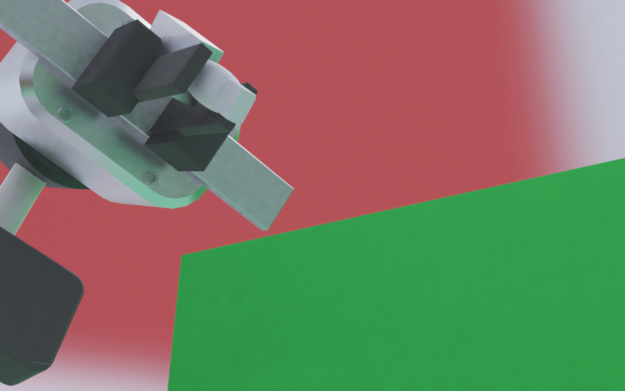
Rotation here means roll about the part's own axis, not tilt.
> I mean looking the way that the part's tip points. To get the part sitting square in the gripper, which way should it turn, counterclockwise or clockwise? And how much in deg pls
counterclockwise, 13 degrees

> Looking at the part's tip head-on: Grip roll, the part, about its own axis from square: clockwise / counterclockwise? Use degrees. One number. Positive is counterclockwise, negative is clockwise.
13

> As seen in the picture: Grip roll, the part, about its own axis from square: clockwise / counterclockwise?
counterclockwise
